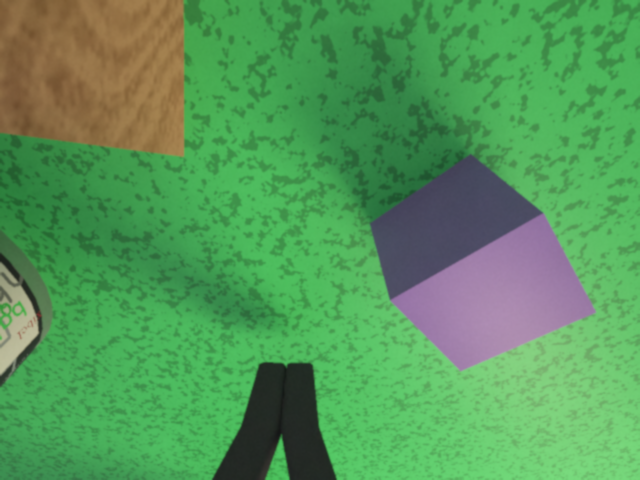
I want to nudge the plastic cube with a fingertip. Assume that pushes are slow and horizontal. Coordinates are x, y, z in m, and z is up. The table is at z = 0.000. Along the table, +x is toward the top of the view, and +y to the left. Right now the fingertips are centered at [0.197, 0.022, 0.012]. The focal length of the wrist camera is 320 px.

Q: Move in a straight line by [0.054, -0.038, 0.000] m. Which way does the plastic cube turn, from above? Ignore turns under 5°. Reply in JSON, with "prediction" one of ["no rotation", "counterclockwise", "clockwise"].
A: {"prediction": "clockwise"}
